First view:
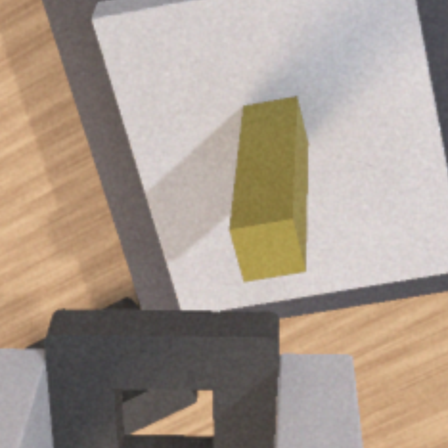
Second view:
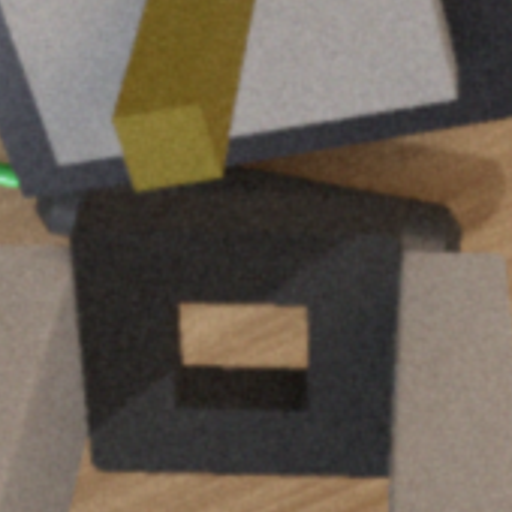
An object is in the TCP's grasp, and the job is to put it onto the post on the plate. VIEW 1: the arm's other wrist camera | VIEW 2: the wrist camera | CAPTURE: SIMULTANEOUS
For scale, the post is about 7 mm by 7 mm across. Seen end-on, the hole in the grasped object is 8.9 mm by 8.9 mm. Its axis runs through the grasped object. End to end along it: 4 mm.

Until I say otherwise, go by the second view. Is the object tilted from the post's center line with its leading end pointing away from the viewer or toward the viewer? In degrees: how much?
toward, 1°
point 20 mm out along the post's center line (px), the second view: (125,321)
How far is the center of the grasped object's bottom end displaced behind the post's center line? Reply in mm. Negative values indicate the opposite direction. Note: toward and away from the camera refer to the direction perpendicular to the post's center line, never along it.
-3.7
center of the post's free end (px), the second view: (166,148)
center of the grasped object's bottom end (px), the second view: (246,315)
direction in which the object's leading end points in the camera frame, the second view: [0.01, -0.46, 0.89]
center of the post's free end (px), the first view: (267,251)
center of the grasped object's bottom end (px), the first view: (169,398)
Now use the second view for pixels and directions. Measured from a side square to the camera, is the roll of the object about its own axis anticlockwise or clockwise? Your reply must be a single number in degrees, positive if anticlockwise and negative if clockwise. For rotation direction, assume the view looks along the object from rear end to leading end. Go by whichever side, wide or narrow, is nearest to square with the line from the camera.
9
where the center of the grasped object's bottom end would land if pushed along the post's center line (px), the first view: (189,265)
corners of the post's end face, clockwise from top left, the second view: (110,118), (198,104), (221,177), (135,191)
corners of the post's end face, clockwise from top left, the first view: (228,229), (292,218), (306,272), (243,282)
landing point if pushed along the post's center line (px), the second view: (275,127)
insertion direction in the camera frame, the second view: [0.01, -0.45, 0.89]
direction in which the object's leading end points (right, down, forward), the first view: [0.00, -0.43, 0.90]
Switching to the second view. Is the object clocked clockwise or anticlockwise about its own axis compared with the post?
clockwise
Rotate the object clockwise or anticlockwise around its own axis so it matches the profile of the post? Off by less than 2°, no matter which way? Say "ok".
anticlockwise
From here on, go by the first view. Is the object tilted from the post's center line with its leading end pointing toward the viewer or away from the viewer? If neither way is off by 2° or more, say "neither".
neither
